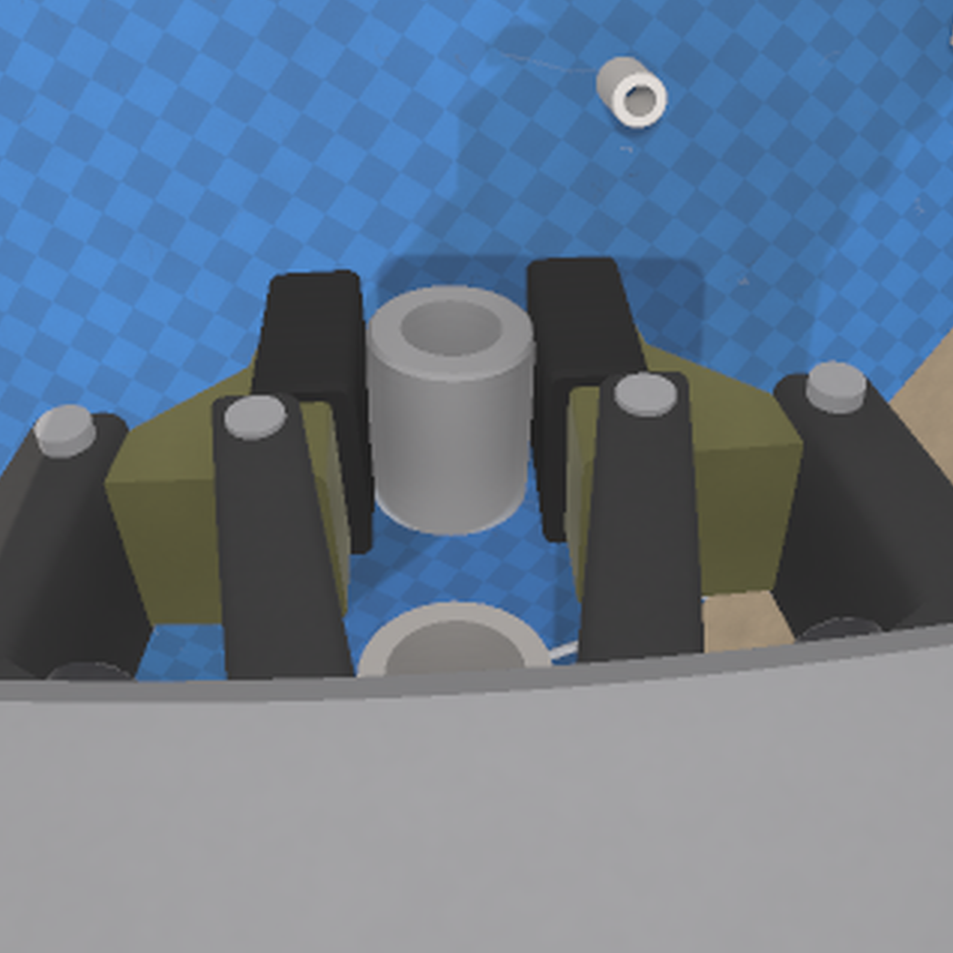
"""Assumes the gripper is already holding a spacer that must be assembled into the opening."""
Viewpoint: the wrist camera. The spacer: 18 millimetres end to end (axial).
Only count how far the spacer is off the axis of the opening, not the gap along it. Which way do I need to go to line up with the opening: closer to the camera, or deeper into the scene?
Closer to the camera.
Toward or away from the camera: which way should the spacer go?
Toward the camera
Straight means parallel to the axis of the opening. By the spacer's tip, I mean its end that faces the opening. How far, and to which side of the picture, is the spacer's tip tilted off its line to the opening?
2° to the left
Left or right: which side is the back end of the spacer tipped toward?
Right
